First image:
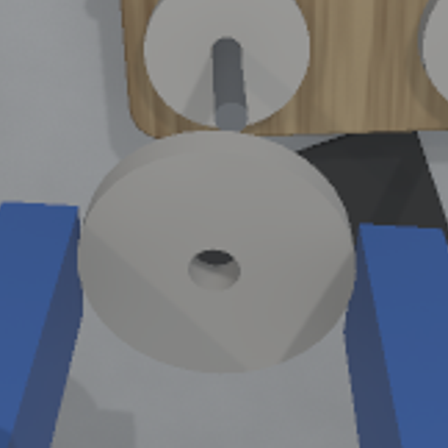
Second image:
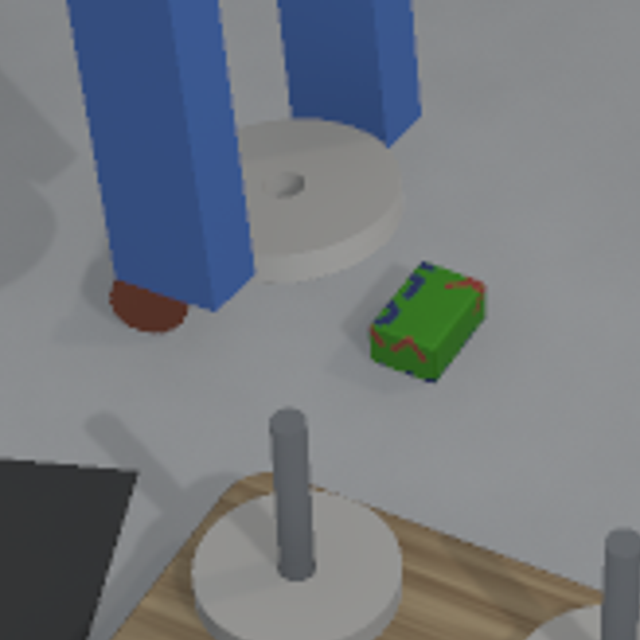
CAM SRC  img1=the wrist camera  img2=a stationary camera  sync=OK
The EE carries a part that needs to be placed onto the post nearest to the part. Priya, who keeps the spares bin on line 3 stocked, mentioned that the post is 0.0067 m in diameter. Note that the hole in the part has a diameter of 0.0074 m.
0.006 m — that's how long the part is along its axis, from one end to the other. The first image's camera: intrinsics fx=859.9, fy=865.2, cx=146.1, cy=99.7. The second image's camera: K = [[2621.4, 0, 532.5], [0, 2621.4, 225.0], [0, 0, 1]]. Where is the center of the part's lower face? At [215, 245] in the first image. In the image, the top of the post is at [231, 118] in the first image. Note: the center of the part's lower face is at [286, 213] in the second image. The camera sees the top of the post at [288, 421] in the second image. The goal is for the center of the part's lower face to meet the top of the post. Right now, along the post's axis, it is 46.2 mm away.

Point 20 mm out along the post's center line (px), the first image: [234, 164]
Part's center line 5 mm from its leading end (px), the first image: [214, 266]
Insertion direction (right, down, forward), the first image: [0.06, -0.38, 0.92]
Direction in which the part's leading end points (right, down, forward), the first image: [0.10, -0.47, 0.88]
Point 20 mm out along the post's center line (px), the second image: [282, 340]
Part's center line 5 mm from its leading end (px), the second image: [283, 189]
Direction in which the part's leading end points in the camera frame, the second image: [0.05, 0.81, 0.59]
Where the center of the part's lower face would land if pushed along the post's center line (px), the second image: [298, 408]
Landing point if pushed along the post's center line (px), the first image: [212, 118]
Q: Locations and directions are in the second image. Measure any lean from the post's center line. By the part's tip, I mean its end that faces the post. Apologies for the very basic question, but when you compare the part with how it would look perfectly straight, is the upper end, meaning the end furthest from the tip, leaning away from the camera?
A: Yes
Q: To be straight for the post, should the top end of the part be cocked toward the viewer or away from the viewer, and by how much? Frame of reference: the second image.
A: Toward the viewer, 5°
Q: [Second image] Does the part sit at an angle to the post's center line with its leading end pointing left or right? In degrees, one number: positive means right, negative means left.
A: 3
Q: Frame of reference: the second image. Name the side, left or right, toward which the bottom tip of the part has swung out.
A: right
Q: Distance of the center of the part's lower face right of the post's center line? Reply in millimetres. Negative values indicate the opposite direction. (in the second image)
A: 2
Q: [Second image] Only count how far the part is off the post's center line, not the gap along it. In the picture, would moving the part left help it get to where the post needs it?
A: Yes
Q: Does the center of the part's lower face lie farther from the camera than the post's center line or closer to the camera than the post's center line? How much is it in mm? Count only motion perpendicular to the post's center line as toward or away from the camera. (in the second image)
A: Farther, 3 mm
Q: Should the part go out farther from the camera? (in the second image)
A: No
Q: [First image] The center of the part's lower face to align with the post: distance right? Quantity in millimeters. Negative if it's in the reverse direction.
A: 4
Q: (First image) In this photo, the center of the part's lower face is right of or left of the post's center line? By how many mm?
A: Left, 4 mm
